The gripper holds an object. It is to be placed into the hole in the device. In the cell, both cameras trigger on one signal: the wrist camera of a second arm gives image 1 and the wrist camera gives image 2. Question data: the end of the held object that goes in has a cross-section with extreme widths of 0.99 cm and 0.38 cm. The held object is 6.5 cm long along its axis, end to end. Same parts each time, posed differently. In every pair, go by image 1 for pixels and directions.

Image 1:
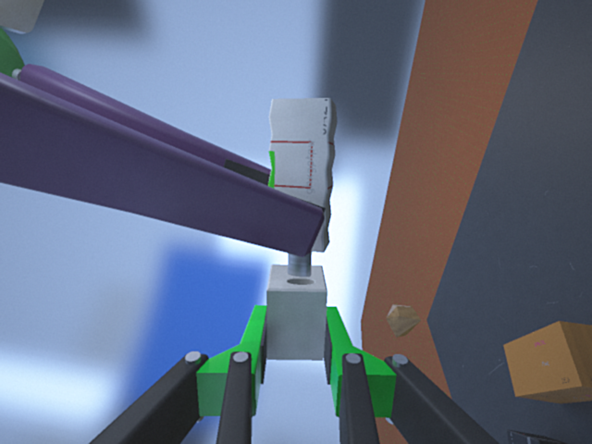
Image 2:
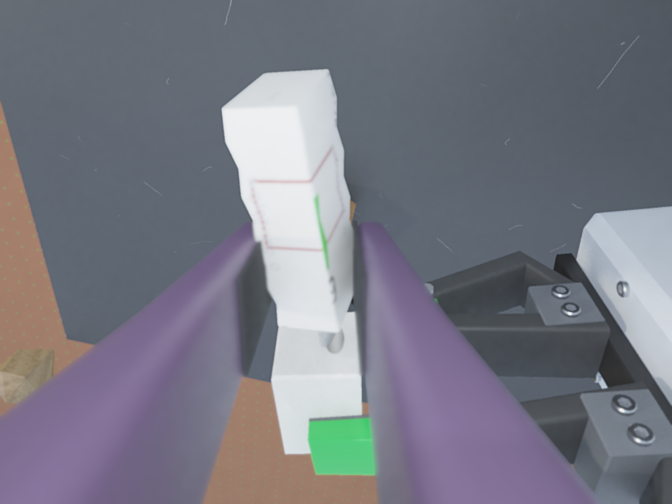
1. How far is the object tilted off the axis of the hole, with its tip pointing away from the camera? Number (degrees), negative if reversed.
-5
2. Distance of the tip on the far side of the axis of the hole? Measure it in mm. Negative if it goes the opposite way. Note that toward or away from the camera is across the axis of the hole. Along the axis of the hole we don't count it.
1.5
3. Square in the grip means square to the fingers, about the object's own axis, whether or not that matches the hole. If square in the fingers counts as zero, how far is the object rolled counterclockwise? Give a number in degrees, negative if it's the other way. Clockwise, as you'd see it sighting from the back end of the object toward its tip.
-16
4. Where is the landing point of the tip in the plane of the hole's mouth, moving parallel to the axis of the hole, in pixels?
(298, 279)
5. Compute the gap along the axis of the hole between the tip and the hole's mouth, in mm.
2.0

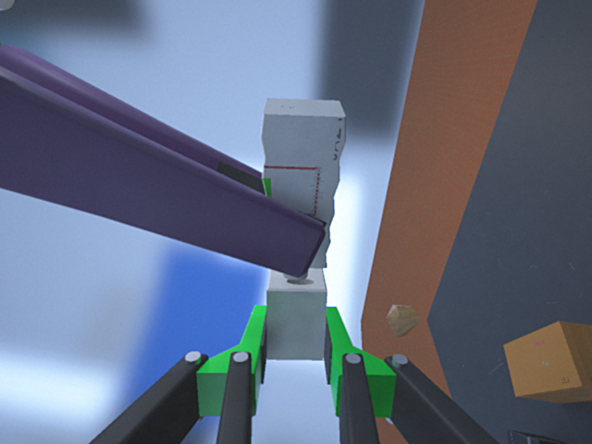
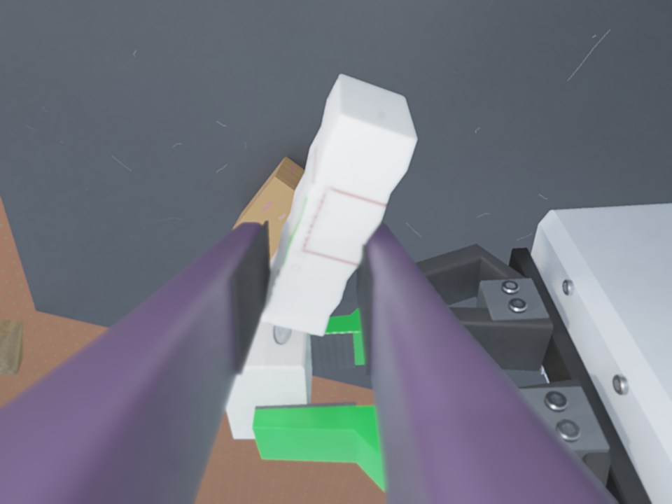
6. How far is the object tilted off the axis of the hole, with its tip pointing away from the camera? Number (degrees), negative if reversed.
20
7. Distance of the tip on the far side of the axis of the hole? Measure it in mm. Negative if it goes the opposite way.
-0.2
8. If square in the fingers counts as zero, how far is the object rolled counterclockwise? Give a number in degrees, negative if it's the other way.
0
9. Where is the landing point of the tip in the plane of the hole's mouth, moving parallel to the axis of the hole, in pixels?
(295, 281)
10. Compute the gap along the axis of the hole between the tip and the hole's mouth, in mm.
2.1

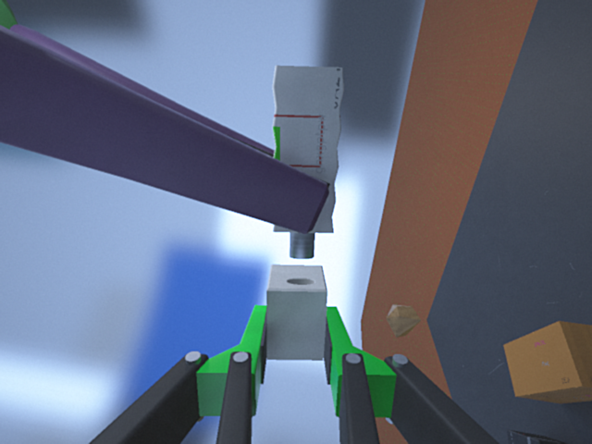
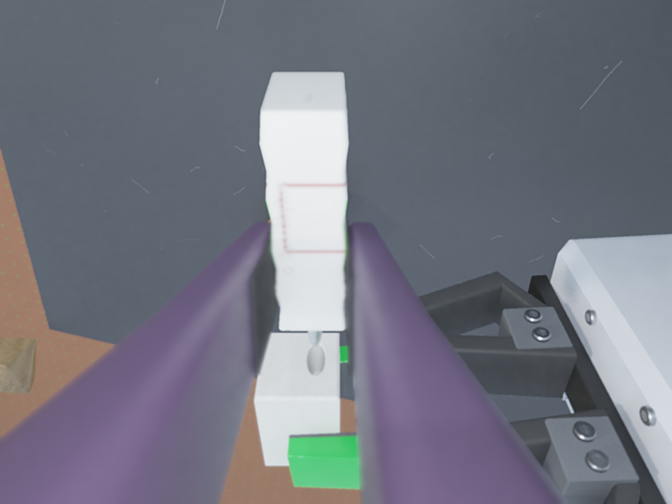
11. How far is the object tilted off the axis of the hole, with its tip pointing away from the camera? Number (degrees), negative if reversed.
0
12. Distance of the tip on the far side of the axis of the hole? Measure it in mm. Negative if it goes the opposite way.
0.0
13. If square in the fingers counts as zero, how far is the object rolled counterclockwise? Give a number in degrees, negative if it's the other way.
0
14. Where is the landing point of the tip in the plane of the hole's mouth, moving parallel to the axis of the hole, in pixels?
(300, 281)
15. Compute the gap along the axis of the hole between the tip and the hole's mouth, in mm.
10.4

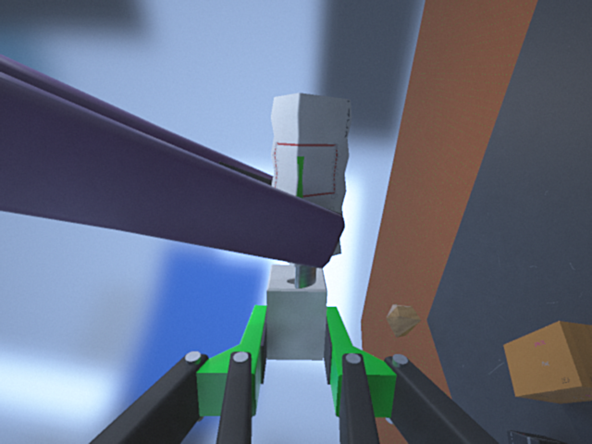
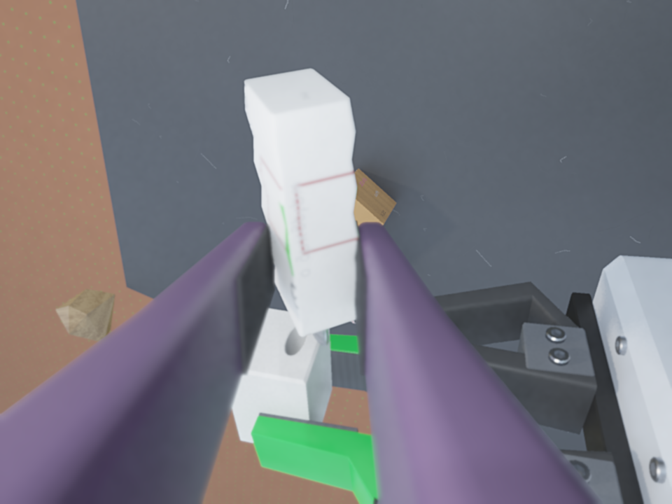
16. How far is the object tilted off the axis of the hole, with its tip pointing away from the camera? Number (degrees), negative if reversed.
-2
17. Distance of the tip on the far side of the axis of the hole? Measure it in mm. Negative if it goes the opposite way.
-6.1
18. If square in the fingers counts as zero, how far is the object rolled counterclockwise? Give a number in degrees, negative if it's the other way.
22
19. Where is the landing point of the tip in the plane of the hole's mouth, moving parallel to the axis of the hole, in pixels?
(305, 289)
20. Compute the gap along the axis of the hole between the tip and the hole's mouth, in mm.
2.0
